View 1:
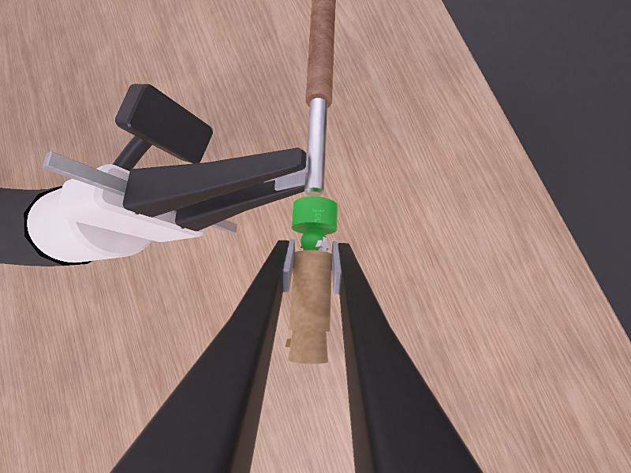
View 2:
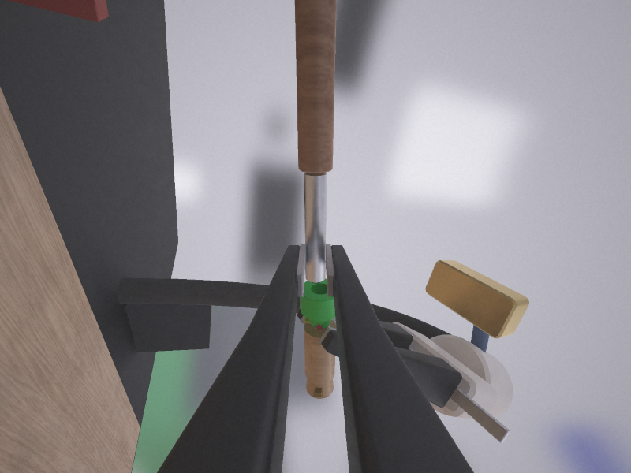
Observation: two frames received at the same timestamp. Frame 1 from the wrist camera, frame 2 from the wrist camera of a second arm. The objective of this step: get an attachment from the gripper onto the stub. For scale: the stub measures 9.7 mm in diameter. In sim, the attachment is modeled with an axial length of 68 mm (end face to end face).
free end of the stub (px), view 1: (314,194)
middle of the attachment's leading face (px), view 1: (315,204)
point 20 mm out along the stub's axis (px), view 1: (312,233)
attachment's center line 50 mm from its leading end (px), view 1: (310,314)
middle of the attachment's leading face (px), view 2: (320,288)
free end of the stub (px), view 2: (315,279)
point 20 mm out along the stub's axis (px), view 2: (315,313)
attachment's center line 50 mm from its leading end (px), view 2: (319,363)
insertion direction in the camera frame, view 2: [0.00, -0.92, -0.39]
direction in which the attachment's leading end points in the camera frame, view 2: [0.00, -0.92, -0.39]
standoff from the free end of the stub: 7 mm
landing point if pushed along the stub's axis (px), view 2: (320,277)
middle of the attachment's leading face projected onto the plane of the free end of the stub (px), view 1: (316,191)
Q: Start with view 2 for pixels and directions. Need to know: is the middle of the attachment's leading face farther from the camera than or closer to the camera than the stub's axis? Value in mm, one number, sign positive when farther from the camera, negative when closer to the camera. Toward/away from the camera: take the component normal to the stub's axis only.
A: +3
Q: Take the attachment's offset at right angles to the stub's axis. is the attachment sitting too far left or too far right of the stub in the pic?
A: too far right
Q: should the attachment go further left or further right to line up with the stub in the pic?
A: further left
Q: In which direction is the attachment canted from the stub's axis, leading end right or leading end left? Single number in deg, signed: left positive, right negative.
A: 0
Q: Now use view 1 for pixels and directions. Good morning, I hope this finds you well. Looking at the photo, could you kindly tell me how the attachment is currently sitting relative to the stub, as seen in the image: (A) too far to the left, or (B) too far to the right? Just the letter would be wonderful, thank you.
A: B
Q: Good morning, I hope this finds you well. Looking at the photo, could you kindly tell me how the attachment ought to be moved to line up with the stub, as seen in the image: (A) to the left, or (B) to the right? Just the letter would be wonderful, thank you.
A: A
